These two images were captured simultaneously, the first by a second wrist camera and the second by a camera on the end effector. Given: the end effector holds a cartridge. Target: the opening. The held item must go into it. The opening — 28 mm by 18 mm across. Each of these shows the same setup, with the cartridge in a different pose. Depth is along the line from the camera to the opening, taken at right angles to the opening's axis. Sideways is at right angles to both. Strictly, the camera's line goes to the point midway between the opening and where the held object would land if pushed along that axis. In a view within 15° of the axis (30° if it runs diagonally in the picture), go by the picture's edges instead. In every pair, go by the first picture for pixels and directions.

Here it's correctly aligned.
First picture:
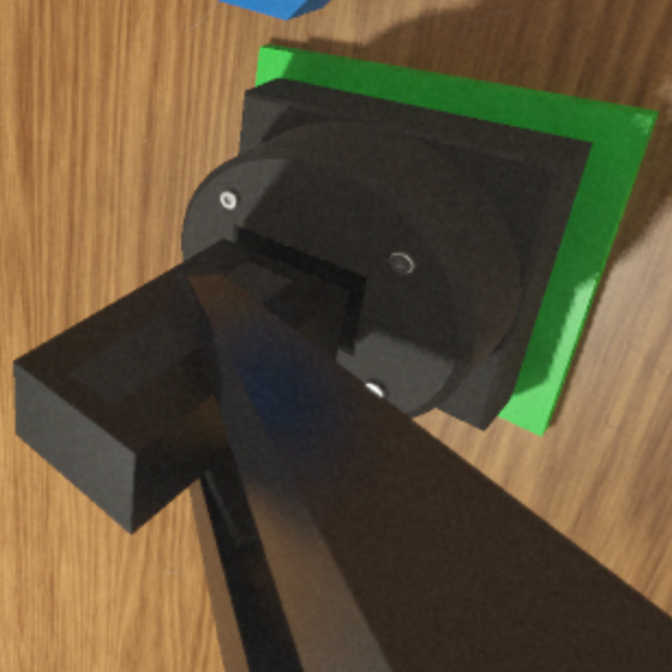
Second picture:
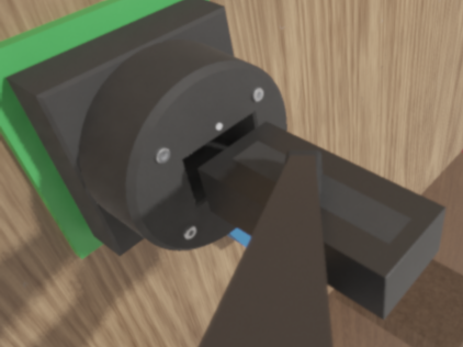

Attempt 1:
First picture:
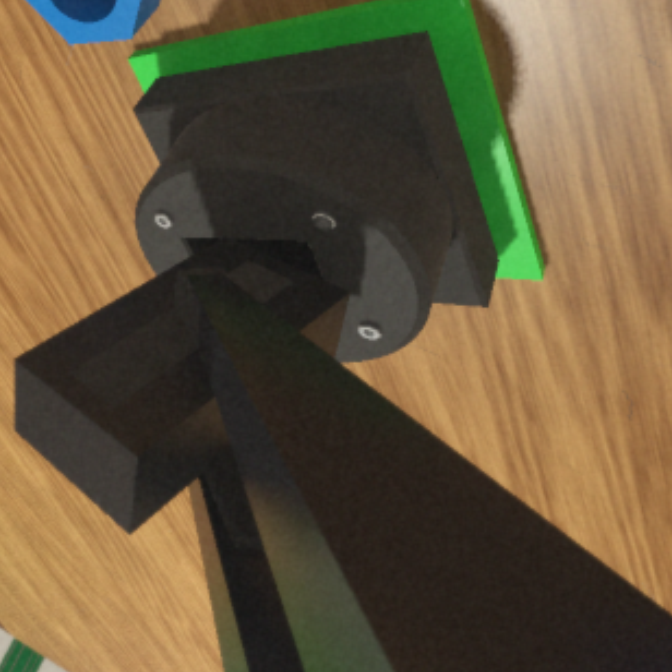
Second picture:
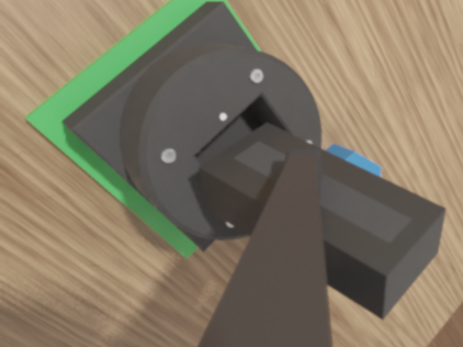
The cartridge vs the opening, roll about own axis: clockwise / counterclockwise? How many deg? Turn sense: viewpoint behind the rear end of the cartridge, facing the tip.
20° clockwise
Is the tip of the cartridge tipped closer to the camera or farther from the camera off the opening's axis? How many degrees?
14° farther
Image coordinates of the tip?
[277, 295]
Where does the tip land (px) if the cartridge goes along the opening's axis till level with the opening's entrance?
[287, 274]

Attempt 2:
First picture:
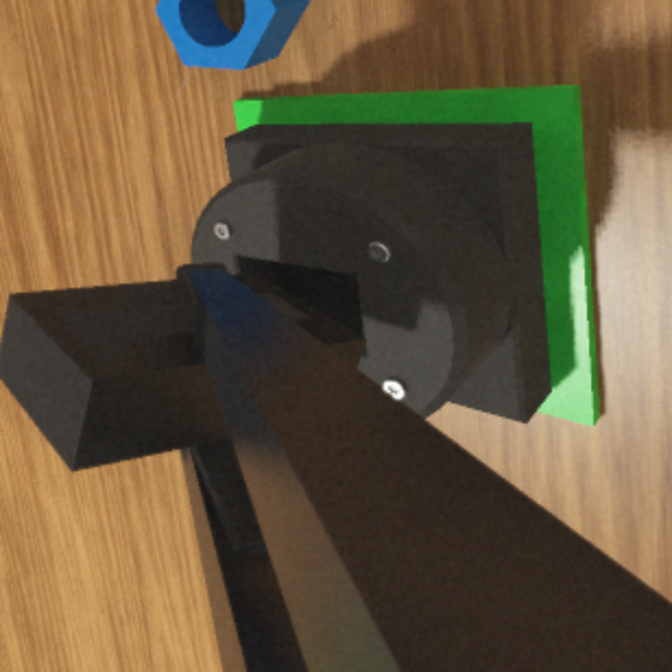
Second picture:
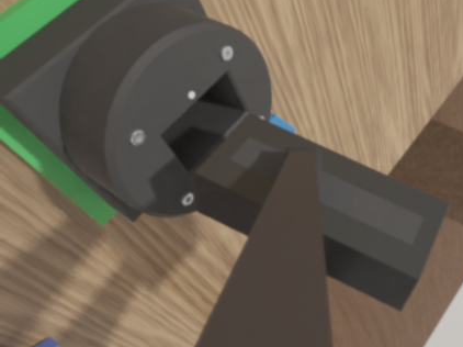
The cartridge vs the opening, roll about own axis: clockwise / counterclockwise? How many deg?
15° clockwise
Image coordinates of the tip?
[296, 339]
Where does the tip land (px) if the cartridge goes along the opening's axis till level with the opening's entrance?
[333, 310]

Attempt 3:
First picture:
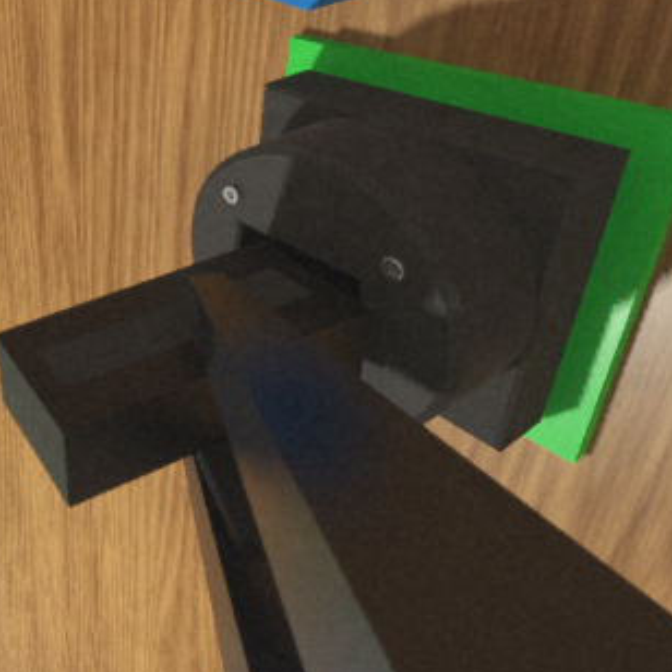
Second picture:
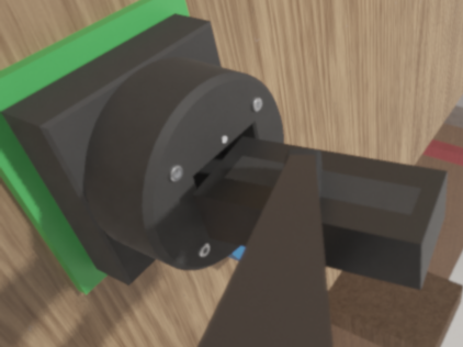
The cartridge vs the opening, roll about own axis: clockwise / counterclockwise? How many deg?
0°
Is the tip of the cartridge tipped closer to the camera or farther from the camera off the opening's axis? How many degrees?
7° closer
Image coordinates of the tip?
[308, 307]
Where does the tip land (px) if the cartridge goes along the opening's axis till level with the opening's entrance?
[316, 302]
